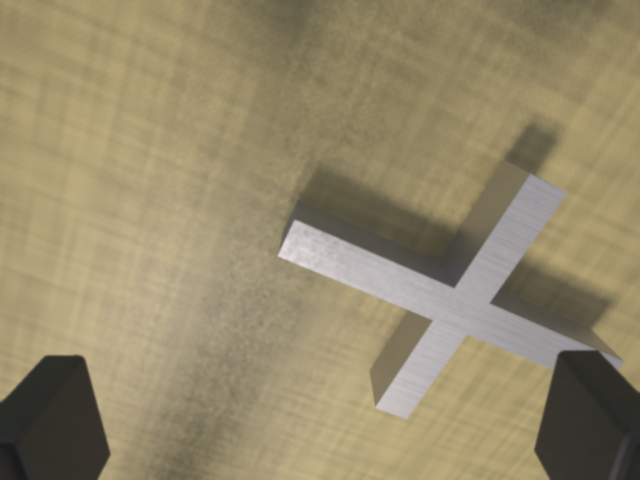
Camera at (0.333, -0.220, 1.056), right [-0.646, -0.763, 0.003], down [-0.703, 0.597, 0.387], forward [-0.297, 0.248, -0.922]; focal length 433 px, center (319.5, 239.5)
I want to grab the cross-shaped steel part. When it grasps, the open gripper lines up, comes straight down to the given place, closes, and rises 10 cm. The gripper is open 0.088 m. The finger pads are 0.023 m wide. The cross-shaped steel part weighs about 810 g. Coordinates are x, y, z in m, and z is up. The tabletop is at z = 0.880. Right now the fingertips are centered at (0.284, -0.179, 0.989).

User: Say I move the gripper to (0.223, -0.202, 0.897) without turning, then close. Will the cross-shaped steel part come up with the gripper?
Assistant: No.

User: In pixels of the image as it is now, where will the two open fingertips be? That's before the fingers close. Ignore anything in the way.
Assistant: (350, 303) and (558, 301)

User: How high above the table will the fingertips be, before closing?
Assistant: 0.017 m
